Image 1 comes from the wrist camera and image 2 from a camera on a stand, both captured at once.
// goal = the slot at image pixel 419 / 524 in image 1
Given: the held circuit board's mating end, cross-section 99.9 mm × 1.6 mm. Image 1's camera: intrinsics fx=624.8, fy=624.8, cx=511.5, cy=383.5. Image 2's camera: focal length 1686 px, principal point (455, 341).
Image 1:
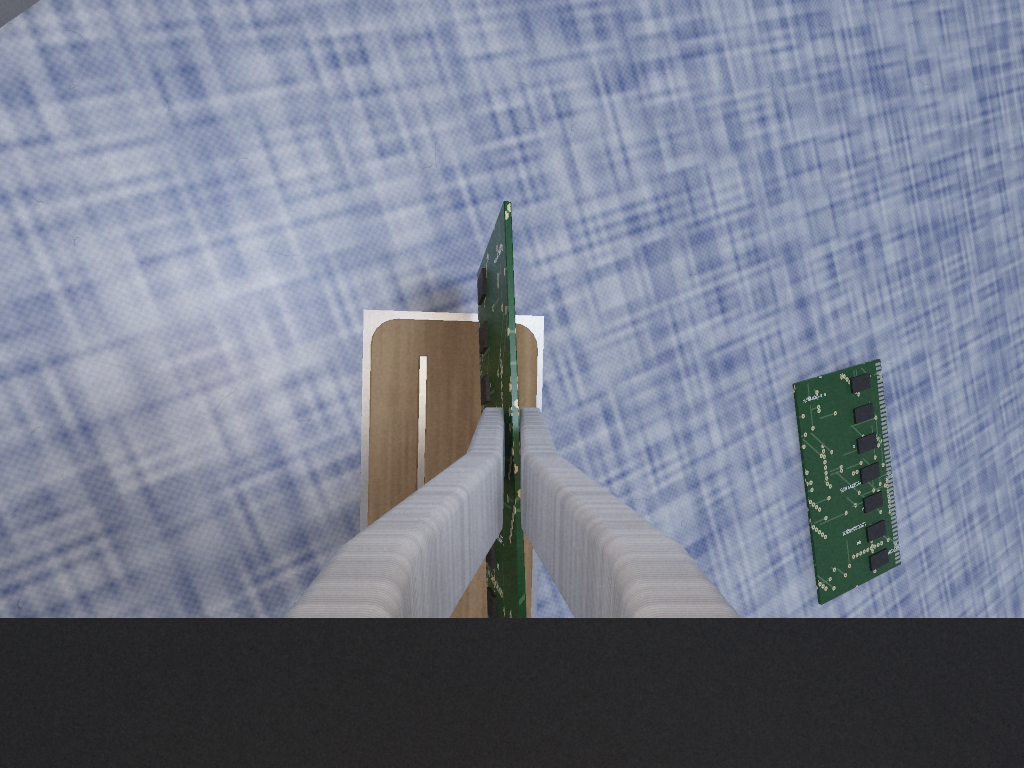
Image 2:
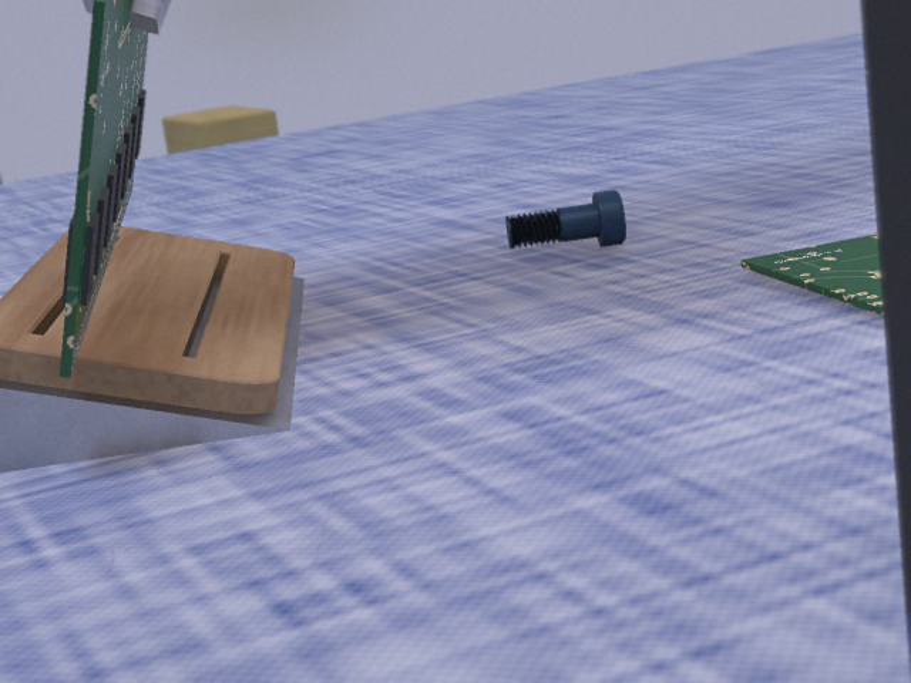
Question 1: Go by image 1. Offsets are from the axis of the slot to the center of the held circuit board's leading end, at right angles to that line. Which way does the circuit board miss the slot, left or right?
right

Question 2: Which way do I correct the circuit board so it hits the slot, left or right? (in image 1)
left

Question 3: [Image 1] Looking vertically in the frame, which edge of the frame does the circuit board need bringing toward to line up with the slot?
The bottom edge

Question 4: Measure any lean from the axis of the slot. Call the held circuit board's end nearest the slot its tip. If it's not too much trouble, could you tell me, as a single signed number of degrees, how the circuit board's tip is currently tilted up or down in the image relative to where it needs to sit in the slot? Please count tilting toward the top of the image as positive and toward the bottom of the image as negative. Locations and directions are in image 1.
-8°

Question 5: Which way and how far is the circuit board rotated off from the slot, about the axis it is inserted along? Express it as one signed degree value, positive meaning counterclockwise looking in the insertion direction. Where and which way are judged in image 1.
+2°
